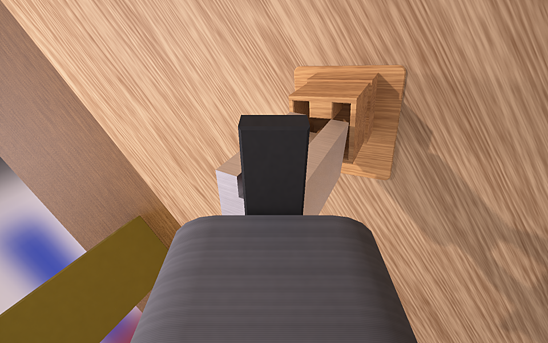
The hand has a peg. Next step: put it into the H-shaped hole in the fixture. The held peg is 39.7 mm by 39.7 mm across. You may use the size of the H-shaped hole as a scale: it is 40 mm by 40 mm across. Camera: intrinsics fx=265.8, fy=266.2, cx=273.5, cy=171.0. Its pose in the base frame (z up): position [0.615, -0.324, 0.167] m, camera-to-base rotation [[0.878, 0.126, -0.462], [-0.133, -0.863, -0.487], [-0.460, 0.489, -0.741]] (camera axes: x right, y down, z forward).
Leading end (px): [315, 144]
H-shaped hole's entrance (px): [320, 130]
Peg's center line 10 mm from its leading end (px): [310, 150]
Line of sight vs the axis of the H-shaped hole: 29°
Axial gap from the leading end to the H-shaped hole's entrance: 12.0 mm
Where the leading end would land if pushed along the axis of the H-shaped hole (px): [321, 137]

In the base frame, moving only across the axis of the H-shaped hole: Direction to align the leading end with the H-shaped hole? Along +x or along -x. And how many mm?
-x, 0.1 mm

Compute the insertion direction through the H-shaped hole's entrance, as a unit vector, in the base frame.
[0.00, 0.00, -1.00]

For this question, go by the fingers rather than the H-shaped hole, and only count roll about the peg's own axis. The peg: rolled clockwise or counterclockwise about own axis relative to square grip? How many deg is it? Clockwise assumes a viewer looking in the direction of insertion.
0°

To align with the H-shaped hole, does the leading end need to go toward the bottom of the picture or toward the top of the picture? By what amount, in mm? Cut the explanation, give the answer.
Up, 5.6 mm

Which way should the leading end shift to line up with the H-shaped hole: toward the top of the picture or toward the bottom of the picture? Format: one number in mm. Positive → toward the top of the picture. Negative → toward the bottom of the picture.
5.6

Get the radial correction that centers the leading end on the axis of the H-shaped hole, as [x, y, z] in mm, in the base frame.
[-0.1, 5.6, 0.0]

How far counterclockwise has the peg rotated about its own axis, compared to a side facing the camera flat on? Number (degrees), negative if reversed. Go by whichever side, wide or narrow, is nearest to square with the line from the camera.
30

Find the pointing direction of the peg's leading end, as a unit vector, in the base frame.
[0.00, 0.00, -1.00]

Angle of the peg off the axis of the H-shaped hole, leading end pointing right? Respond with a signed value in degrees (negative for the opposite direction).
0

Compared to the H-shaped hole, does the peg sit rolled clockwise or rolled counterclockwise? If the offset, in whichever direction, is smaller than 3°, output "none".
Clockwise

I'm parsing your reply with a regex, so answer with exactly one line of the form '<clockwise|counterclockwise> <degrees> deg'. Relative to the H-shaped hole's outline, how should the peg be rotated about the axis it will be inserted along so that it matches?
counterclockwise 6 deg
